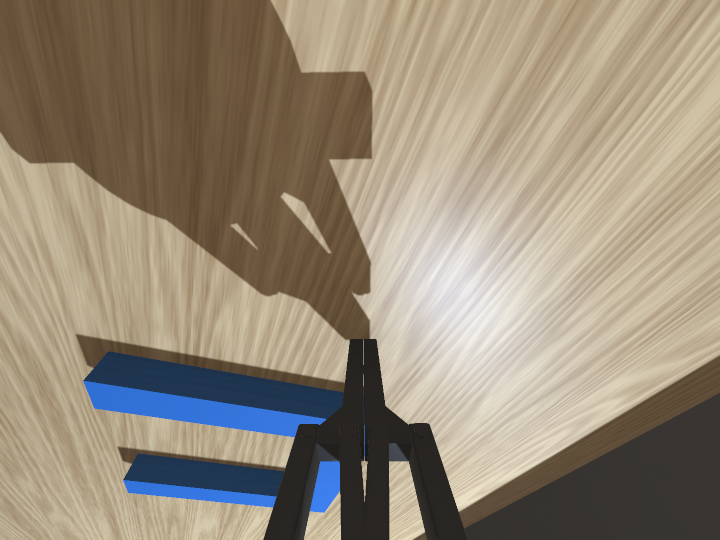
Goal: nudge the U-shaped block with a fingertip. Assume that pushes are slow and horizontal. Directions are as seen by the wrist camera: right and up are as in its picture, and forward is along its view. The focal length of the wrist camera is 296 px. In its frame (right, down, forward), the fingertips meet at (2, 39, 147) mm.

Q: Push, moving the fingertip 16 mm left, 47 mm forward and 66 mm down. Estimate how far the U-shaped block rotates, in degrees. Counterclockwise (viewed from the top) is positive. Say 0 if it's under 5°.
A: -10

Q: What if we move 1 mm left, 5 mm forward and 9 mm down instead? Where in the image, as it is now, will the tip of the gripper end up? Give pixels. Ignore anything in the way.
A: (361, 364)
